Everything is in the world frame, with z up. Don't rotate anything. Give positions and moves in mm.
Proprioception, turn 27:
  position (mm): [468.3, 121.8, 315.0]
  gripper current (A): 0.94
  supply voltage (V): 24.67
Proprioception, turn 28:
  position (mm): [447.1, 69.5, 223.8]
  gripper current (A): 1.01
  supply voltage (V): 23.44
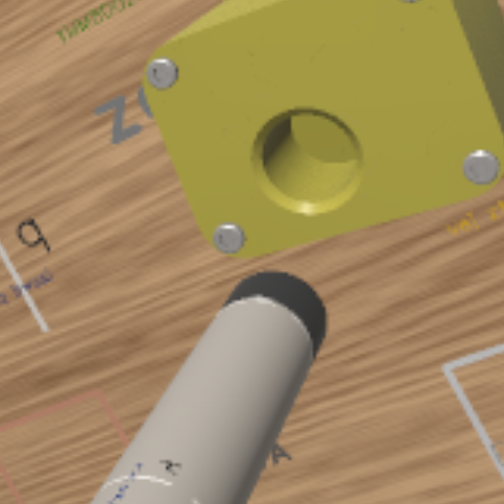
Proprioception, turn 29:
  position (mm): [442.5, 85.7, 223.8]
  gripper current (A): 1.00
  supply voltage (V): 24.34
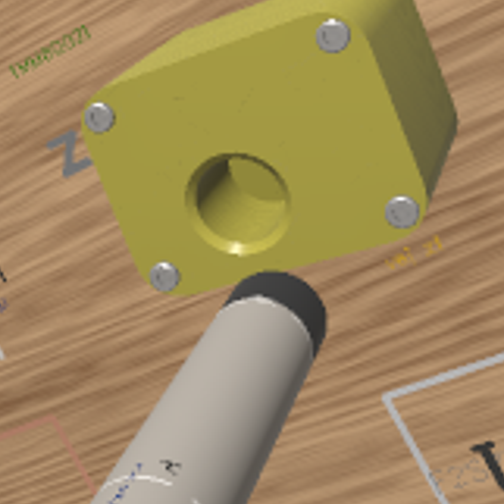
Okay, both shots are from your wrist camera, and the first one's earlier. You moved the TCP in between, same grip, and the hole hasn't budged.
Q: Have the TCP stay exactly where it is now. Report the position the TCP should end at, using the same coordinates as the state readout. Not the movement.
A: [442.5, 85.7, 223.8]
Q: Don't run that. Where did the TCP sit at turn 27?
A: [468.3, 121.8, 315.0]
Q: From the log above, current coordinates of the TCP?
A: [442.5, 85.7, 223.8]
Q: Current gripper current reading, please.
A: 1.00 A
